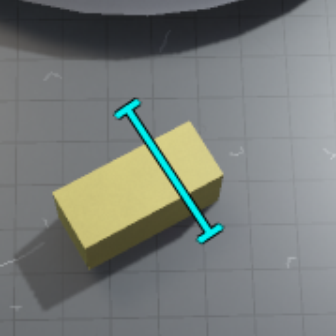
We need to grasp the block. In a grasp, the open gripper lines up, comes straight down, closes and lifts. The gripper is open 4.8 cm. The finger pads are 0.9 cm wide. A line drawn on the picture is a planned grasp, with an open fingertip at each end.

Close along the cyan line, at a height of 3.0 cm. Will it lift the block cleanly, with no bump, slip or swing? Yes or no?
No
